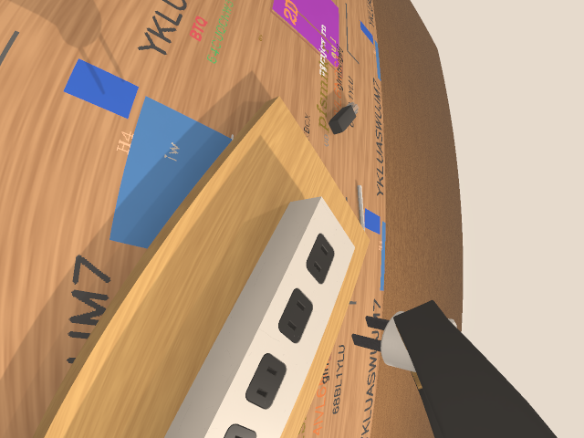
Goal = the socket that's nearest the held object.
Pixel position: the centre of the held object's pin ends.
x=360, y=329
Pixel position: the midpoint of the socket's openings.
x=296, y=316
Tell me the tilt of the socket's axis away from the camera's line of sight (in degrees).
51°
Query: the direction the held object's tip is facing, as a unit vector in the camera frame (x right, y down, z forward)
[-0.71, -0.01, 0.71]
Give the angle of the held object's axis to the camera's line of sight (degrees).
60°
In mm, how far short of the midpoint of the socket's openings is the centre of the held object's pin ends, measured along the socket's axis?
40.6 mm
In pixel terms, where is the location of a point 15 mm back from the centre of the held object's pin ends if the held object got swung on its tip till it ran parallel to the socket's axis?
x=388, y=332
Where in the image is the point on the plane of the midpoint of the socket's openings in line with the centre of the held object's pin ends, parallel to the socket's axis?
x=294, y=322
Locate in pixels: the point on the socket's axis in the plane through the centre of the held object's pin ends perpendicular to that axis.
x=362, y=322
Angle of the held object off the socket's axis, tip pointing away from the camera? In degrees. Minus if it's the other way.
3
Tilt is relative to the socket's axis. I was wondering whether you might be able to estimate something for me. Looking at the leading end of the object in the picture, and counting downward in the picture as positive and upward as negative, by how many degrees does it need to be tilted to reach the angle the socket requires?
+7°
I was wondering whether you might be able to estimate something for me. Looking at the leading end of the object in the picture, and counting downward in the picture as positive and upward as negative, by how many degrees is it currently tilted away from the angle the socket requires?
-7°
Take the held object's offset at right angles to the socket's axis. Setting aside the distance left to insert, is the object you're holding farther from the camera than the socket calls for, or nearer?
Nearer
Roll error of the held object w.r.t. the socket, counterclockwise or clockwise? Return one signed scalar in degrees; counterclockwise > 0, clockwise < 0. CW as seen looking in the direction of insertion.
-19
